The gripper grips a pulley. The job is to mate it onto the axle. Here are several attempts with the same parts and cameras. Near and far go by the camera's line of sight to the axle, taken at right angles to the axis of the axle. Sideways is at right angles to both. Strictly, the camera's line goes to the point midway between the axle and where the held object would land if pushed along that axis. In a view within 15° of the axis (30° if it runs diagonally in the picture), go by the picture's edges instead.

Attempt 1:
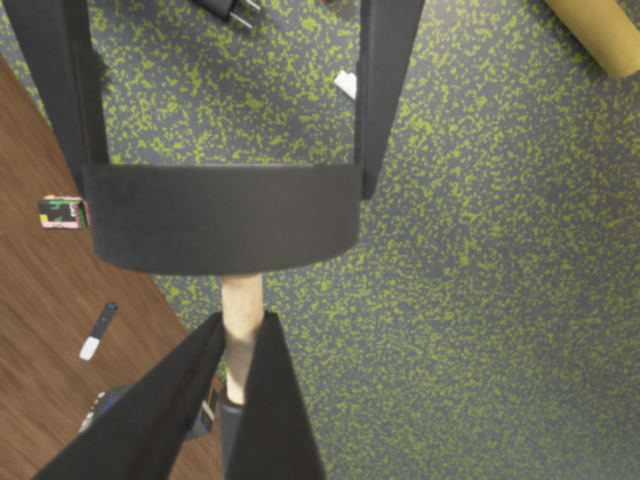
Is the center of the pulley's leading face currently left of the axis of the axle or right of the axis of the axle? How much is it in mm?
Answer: 0.6 mm left
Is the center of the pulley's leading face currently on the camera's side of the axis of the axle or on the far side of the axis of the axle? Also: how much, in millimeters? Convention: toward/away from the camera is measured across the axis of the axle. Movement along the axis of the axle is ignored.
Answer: 0.3 mm to the camera's side
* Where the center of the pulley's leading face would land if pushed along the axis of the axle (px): [238, 273]

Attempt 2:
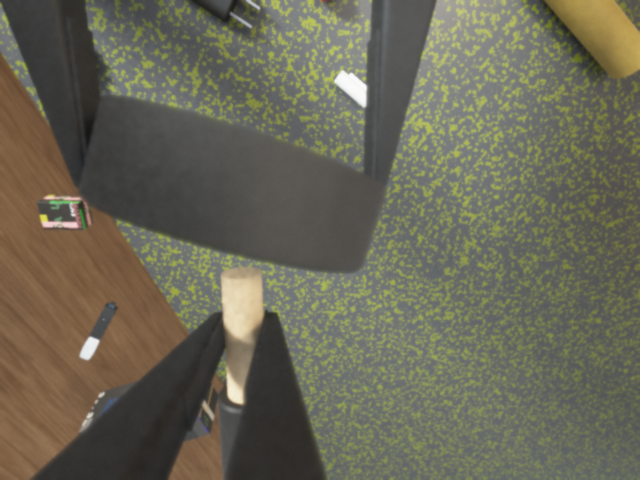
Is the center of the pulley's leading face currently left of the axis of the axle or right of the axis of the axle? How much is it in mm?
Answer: 1.1 mm left
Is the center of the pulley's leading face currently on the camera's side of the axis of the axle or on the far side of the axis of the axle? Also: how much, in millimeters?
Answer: 6.4 mm to the camera's side
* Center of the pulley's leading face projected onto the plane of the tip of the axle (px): [236, 282]

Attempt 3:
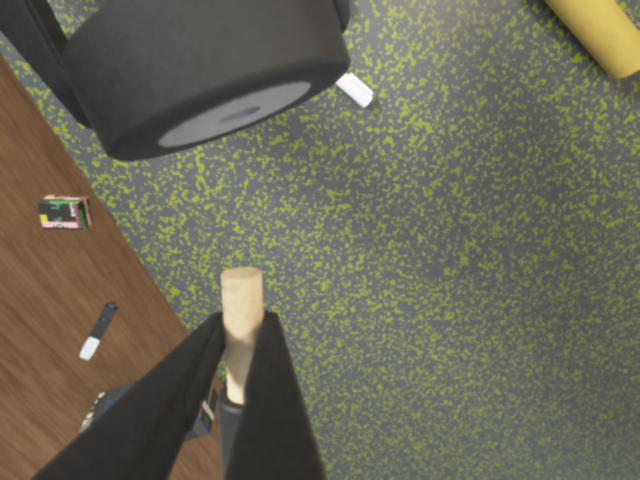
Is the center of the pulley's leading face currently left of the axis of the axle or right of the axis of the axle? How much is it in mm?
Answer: 0.6 mm right
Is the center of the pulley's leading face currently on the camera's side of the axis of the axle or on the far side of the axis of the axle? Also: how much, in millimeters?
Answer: 4.4 mm to the far side
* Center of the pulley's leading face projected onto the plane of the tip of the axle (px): [243, 267]

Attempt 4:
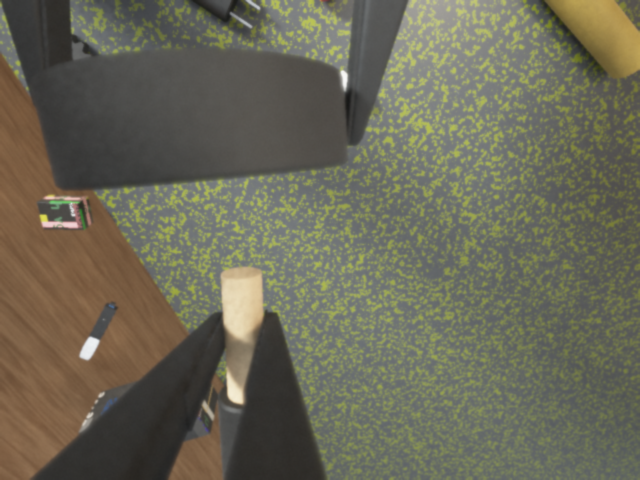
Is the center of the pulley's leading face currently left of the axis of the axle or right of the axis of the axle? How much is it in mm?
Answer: 4.0 mm left
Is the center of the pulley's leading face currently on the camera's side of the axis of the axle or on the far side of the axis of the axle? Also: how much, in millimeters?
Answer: 2.5 mm to the camera's side
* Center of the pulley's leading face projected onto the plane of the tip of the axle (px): [222, 277]

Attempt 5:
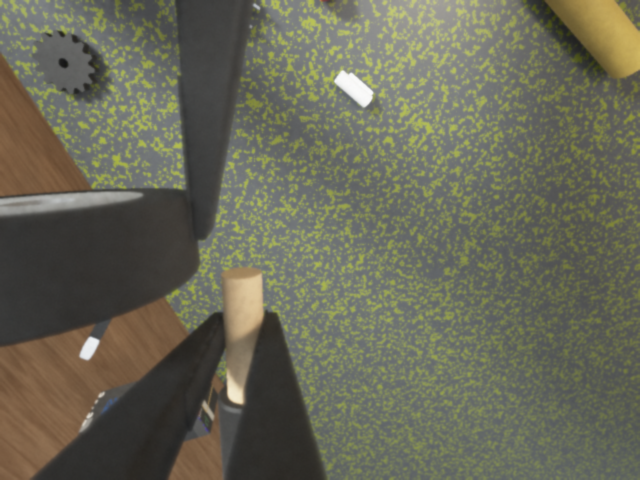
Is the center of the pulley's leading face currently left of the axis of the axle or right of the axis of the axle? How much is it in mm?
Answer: 34.6 mm left
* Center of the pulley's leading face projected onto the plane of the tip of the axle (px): [57, 289]

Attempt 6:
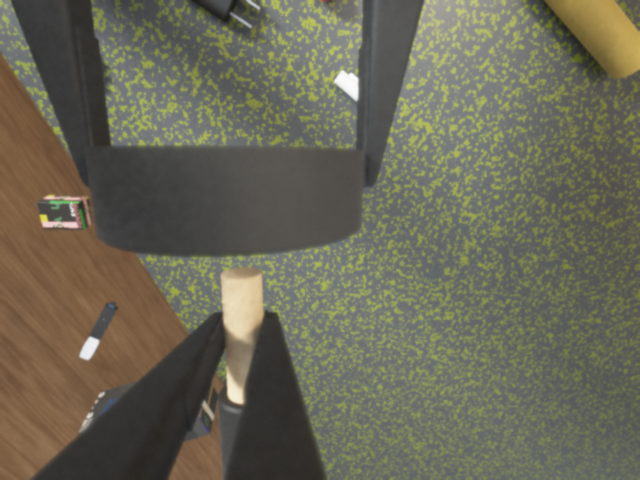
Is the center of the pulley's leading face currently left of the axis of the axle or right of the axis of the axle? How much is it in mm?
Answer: 0.0 mm
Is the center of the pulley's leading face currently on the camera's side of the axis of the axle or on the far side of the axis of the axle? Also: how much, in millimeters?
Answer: 0.0 mm
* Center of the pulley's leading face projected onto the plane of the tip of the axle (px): [241, 272]

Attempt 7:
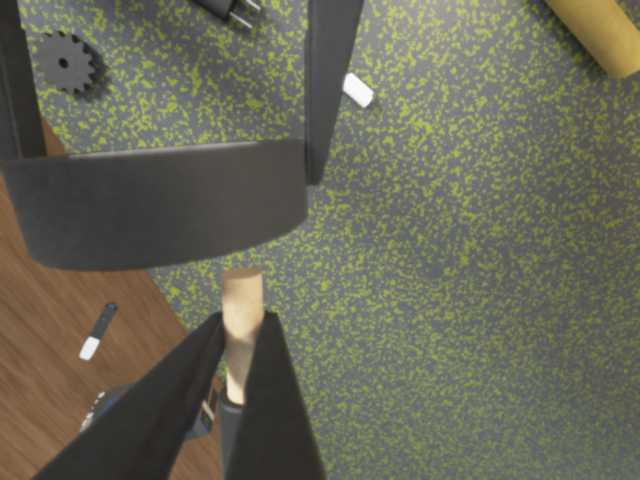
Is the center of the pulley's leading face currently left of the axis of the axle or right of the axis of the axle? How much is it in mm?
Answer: 11.1 mm left
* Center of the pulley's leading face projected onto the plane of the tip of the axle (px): [189, 275]

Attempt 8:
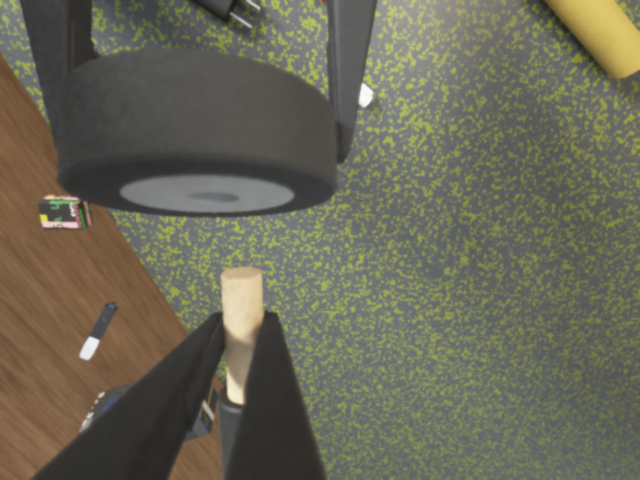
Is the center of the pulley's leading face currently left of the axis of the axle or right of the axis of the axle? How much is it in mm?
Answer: 5.2 mm left
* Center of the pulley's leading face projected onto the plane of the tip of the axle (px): [217, 274]
